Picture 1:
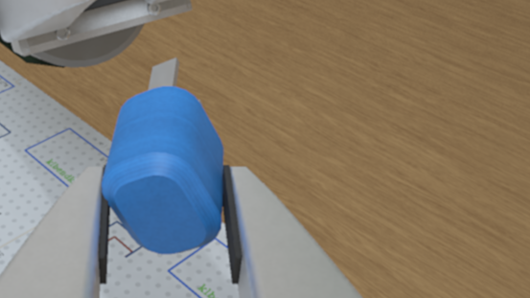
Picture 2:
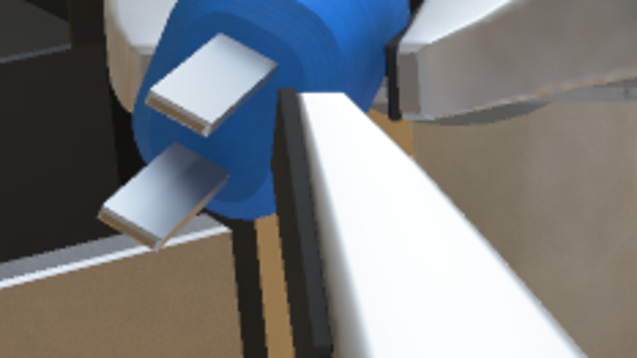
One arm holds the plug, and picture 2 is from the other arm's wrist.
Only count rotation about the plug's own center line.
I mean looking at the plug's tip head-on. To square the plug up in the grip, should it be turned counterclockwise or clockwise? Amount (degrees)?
Counterclockwise, 28 deg
